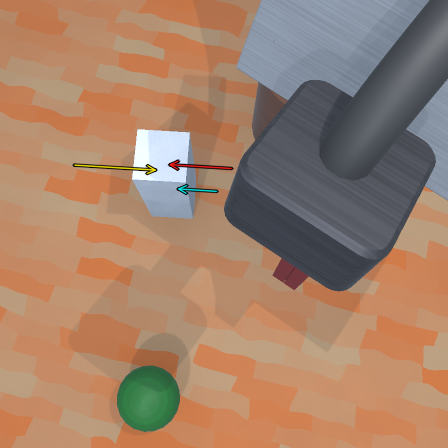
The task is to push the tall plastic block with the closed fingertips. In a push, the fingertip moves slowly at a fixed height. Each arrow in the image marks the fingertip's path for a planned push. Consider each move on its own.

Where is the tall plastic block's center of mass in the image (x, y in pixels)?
(168, 179)

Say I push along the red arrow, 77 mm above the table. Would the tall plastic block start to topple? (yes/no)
yes

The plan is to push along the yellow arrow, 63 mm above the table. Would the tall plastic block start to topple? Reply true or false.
true
